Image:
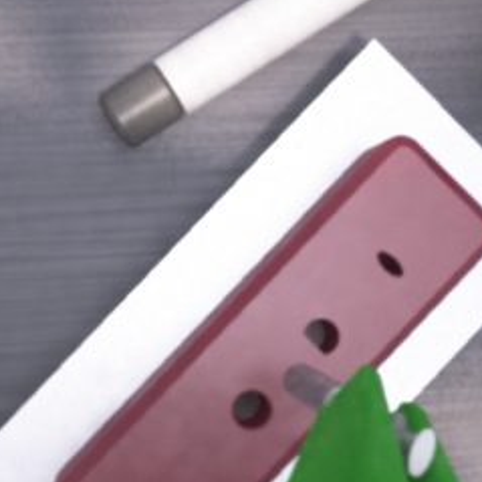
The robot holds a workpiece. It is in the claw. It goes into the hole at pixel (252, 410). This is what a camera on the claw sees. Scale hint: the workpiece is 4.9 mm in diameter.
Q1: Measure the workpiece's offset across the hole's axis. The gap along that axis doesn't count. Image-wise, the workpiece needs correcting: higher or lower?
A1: Lower

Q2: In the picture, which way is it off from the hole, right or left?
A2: right

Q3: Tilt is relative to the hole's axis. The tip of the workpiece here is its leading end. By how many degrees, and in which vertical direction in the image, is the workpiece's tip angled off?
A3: 2° up

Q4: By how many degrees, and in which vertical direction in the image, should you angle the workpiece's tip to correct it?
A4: 2° down

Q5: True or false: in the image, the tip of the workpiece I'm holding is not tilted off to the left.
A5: False
